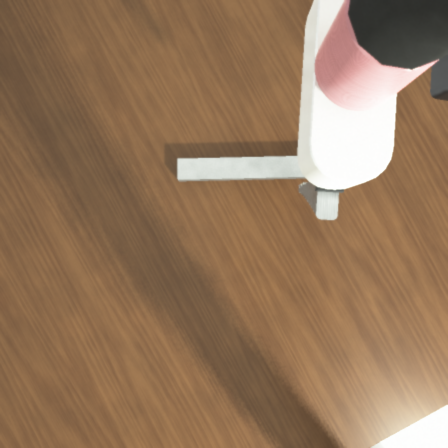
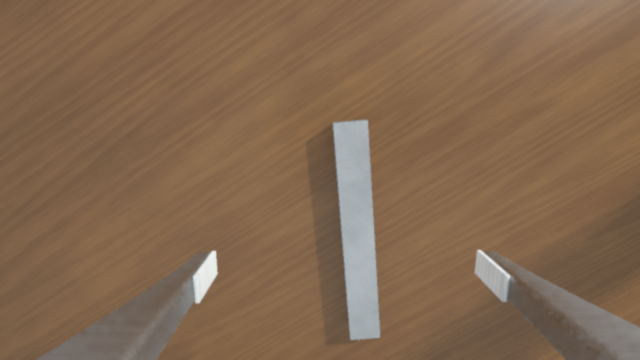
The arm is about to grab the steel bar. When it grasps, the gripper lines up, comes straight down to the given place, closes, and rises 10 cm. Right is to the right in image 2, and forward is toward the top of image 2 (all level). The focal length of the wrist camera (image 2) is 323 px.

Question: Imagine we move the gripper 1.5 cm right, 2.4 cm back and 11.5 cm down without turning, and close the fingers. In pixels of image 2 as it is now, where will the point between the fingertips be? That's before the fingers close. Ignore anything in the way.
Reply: (353, 219)

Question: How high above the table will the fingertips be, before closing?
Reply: 0.8 cm

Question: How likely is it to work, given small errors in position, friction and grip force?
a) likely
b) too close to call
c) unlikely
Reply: a
